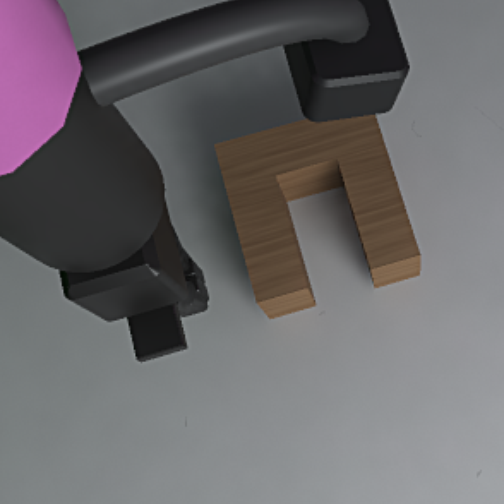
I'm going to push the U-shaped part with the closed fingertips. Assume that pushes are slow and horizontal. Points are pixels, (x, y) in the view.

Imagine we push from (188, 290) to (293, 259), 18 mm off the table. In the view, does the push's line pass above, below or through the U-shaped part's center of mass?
Below it

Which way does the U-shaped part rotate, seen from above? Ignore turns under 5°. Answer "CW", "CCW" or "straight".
CCW
